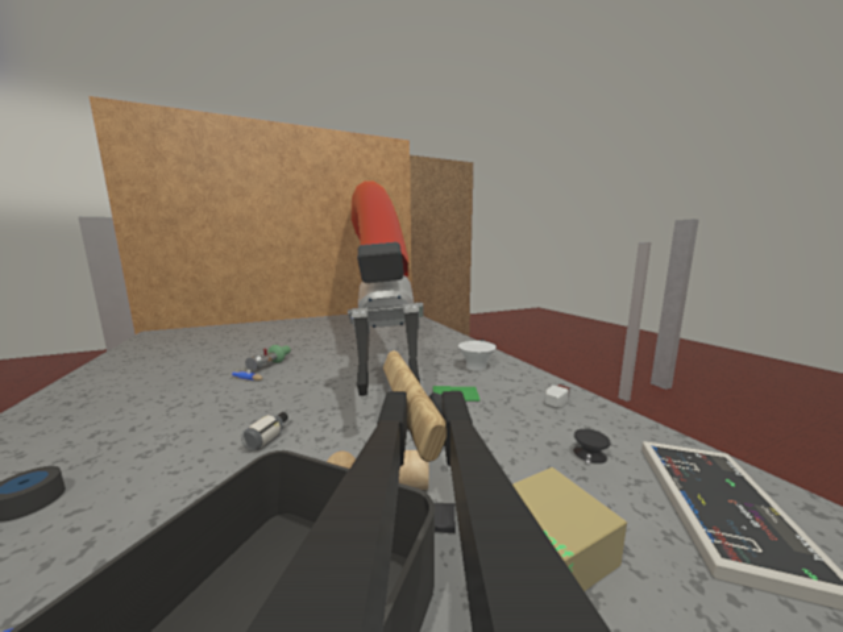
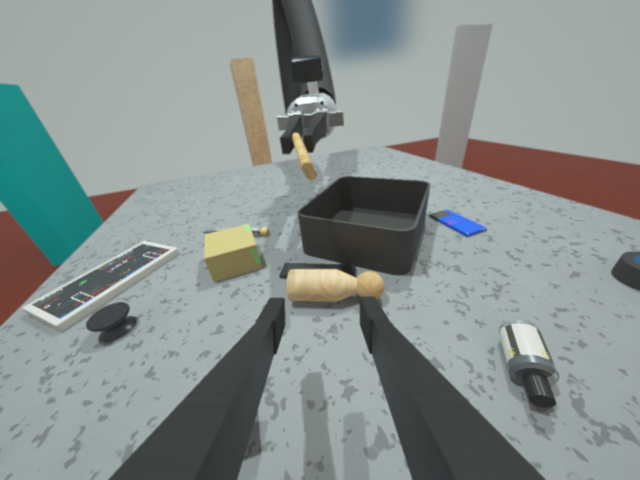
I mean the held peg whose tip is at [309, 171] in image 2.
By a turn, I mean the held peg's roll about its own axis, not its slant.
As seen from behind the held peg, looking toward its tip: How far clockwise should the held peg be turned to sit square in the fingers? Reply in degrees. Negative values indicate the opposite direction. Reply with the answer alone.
-22.3

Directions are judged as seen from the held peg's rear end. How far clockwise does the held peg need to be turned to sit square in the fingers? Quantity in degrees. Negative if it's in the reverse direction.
-22.3
